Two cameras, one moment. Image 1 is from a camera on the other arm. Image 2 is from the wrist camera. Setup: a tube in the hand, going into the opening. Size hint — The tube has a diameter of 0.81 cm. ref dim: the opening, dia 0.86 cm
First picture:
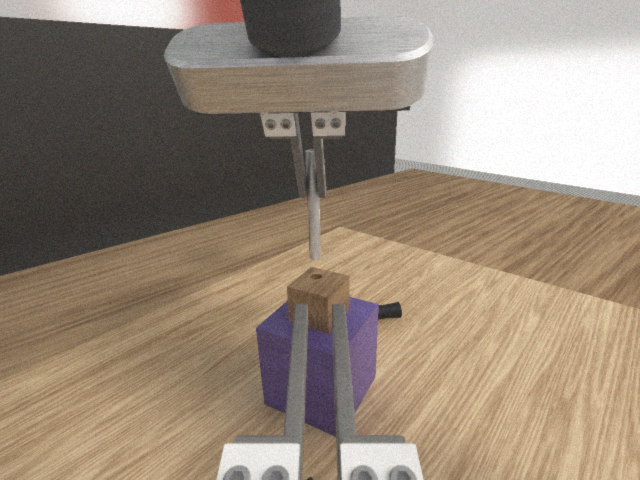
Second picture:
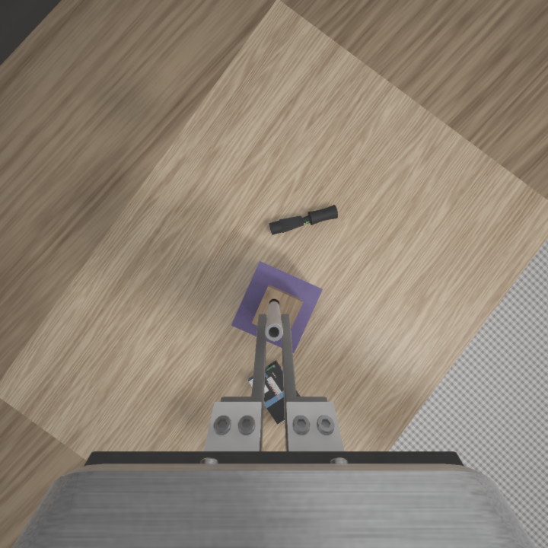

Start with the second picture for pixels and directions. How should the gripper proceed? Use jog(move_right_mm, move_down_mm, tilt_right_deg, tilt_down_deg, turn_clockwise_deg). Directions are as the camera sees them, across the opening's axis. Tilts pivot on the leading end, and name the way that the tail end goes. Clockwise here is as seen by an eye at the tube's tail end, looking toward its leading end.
jog(0.0, 0.0, 0, 0, 0)
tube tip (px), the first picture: [315, 257]
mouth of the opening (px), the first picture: [315, 276]
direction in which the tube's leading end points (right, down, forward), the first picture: [0.03, 0.92, 0.39]
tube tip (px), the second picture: [273, 306]
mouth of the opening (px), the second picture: [273, 304]
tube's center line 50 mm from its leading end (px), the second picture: [273, 320]
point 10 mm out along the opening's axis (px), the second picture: [273, 305]
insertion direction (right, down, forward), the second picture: [0.00, -0.01, 1.00]
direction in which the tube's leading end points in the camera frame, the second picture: [0.00, -0.01, 1.00]
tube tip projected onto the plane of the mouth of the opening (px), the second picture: [273, 304]
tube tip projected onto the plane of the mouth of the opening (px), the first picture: [315, 276]
